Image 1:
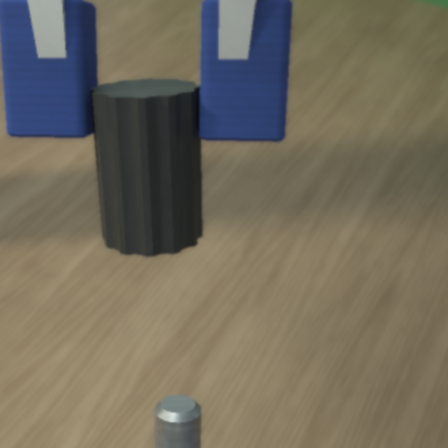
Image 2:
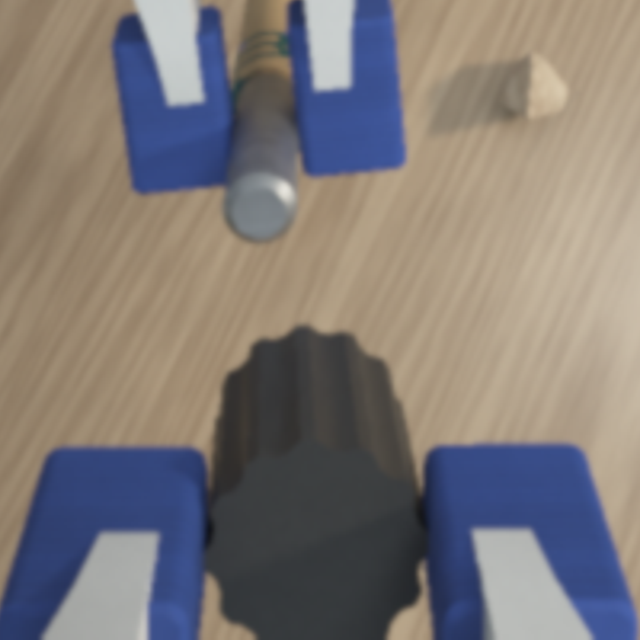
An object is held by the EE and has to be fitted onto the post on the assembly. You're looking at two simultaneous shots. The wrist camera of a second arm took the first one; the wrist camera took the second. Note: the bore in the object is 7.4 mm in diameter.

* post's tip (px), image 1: (177, 403)
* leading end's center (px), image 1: (152, 236)
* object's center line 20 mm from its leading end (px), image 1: (145, 99)
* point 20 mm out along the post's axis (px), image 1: (178, 276)
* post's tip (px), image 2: (259, 212)
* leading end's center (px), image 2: (309, 416)
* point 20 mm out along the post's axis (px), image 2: (251, 307)
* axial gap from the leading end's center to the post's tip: 23.3 mm
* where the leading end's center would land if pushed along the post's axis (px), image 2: (309, 289)
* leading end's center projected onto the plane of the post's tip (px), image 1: (153, 376)
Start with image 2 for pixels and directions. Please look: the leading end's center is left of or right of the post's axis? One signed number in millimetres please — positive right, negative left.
5.0
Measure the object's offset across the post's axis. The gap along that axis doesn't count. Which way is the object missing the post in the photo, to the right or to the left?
It's missing it to the right.
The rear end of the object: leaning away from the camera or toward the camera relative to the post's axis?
toward
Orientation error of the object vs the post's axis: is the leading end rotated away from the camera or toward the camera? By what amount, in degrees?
away, 7°
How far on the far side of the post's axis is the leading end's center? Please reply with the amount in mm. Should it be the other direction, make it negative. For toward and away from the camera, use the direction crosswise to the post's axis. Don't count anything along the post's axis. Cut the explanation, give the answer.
7.5
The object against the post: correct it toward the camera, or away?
toward the camera
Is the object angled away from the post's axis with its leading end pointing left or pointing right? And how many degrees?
left, 1°
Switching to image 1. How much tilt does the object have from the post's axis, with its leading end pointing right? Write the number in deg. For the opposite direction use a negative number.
2
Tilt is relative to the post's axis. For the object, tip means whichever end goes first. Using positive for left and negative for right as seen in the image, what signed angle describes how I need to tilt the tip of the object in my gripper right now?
2°
